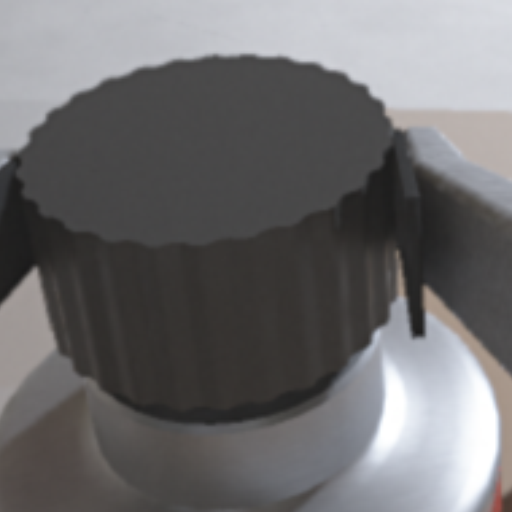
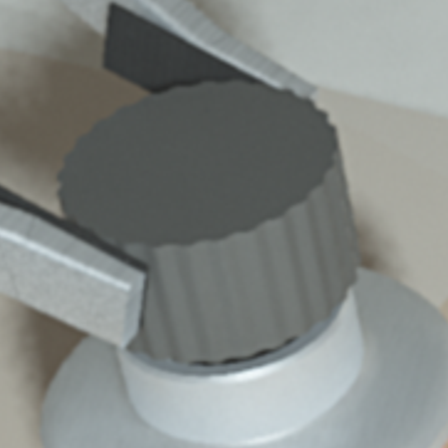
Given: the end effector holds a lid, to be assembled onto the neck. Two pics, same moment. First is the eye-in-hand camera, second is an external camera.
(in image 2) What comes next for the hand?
It's lined up and straight, so push it straight on.
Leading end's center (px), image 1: x=226, y=287
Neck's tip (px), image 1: x=230, y=321
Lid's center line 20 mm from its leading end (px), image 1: x=209, y=153
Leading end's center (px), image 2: x=224, y=275
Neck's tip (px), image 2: x=230, y=302
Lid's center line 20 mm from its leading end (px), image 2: x=200, y=173
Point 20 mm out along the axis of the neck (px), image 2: x=207, y=201
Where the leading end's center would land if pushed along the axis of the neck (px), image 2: x=230, y=302
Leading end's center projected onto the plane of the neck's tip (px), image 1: x=230, y=321
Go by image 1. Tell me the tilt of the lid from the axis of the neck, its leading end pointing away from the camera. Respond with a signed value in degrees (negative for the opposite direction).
0
